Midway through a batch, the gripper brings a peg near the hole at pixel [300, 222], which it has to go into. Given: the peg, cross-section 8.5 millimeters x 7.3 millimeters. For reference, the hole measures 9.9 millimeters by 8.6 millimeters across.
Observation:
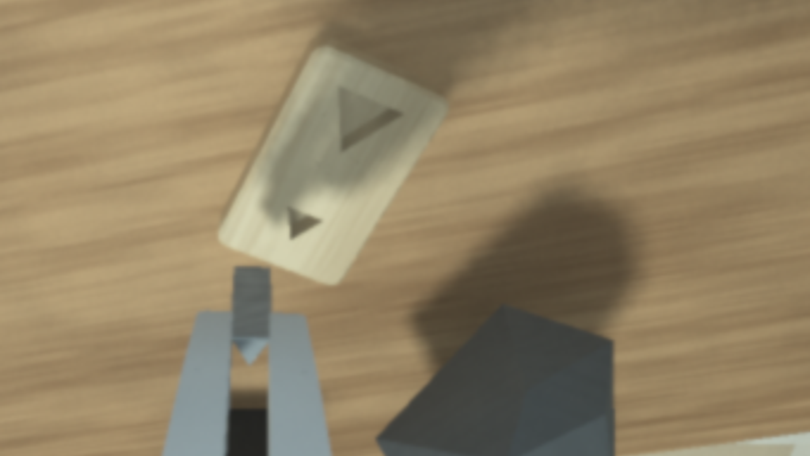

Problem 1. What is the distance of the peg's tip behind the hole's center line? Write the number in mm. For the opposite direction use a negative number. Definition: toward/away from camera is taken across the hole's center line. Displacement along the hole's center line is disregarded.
3.0
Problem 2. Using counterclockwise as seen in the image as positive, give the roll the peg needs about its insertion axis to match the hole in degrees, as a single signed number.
-23.4
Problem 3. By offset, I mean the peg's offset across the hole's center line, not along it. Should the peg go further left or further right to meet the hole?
right
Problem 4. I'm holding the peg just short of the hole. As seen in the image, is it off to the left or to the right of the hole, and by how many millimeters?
To the left, 12.2 mm
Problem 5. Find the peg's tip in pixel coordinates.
[252, 274]
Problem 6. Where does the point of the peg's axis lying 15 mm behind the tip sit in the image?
[251, 314]
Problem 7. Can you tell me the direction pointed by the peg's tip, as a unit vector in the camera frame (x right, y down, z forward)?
[0.04, -0.49, 0.87]
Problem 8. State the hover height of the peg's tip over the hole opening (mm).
16.4
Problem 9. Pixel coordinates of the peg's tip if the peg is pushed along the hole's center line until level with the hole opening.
[251, 235]
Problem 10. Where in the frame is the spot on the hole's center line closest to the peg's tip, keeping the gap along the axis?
[305, 260]
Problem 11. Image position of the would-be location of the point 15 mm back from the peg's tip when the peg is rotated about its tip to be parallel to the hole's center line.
[252, 315]
